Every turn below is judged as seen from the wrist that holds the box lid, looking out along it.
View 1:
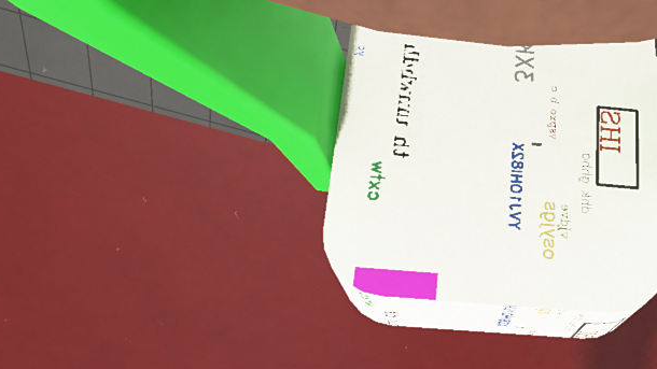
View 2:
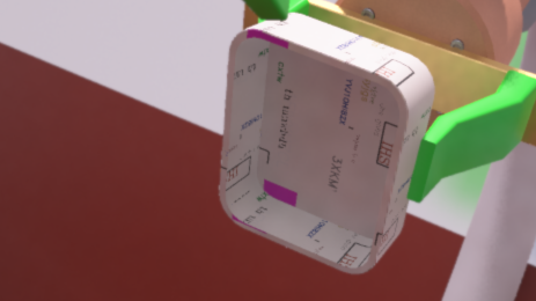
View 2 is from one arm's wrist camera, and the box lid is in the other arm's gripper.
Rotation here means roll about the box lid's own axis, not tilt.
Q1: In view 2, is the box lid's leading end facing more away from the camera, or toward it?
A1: Toward
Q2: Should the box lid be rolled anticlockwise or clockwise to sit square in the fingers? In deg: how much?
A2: Anticlockwise, 1 degree
